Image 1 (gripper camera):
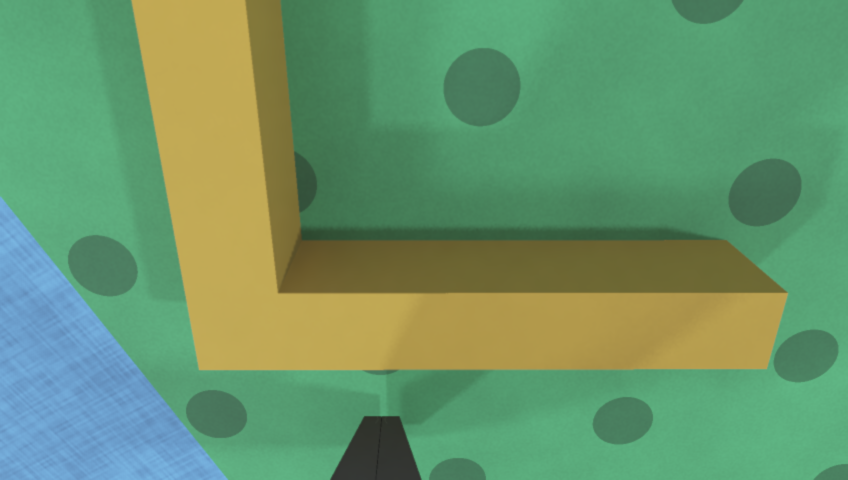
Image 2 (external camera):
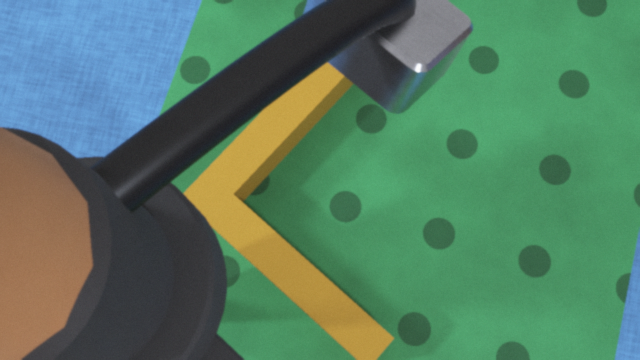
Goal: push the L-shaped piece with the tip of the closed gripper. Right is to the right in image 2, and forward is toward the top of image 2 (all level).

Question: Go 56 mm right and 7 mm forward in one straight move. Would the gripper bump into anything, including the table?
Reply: Yes
